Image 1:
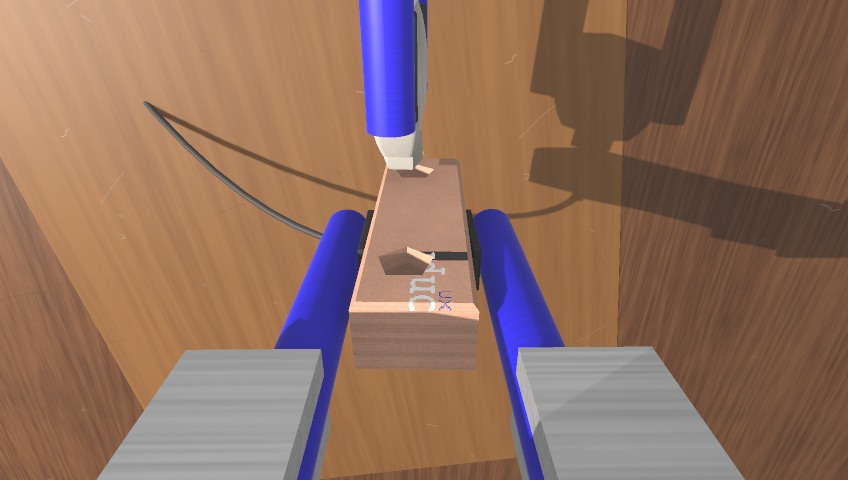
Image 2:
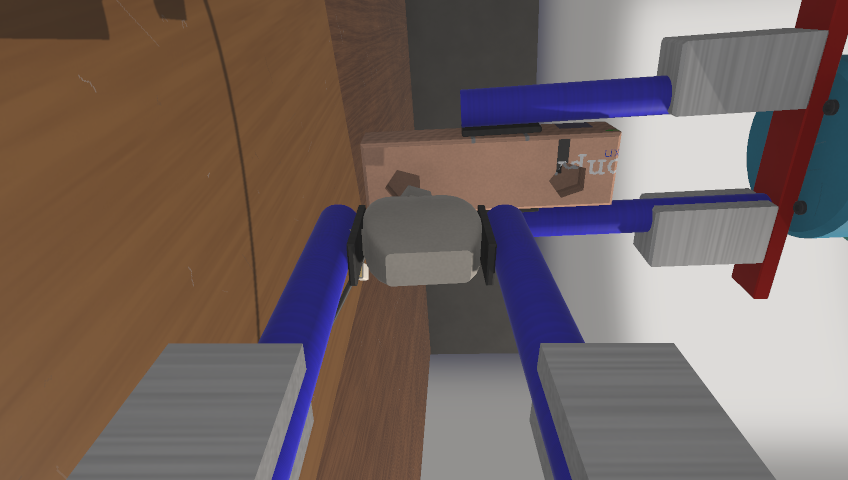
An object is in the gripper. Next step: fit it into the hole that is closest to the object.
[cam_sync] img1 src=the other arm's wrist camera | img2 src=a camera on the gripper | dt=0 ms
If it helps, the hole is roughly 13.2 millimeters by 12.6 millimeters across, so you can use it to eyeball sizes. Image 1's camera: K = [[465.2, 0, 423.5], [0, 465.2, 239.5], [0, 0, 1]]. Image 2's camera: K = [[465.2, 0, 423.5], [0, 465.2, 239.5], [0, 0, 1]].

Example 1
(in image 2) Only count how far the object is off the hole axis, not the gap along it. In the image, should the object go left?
Yes
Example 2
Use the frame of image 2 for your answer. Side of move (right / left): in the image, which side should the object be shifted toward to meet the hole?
Left
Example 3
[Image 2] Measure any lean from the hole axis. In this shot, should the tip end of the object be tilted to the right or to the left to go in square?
It should be tilted to the right.
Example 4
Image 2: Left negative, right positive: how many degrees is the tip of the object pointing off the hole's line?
-5.2°
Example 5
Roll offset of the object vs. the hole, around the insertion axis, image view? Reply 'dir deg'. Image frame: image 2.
cw 2.7
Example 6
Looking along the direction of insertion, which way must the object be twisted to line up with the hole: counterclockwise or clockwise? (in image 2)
counterclockwise
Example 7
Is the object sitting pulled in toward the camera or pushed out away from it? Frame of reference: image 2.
Pushed out away from the camera, 3 mm.
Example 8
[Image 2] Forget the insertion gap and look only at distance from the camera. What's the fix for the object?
Move it toward the camera.
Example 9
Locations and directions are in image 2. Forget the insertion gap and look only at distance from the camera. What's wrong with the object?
Too far from the camera.
